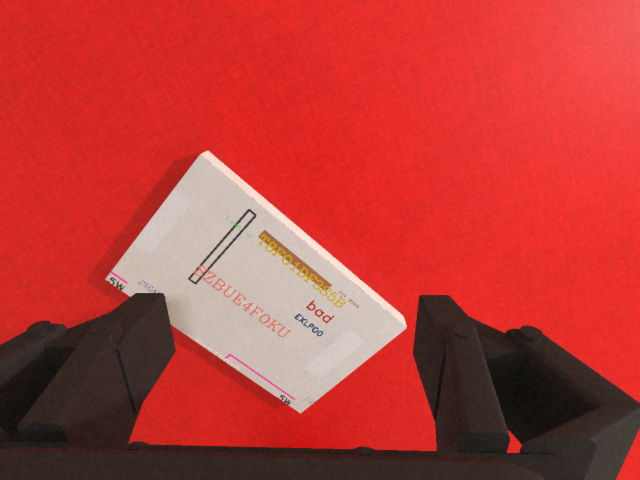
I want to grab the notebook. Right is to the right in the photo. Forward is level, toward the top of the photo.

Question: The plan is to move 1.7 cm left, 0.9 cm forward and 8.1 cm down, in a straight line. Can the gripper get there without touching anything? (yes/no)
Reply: no

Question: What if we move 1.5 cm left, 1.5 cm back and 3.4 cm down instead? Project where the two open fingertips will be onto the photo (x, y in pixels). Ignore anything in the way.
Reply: (175, 304) and (356, 306)

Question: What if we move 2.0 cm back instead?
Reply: (180, 374) and (409, 377)

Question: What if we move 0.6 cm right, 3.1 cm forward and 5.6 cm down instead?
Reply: (229, 180) and (408, 179)

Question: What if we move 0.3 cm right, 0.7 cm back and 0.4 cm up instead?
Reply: (179, 351) and (426, 355)

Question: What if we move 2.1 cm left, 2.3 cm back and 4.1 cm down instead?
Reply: (171, 309) and (340, 311)

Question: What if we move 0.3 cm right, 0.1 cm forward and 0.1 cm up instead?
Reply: (180, 323) and (427, 326)

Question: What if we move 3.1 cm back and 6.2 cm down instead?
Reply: (233, 301) and (381, 302)
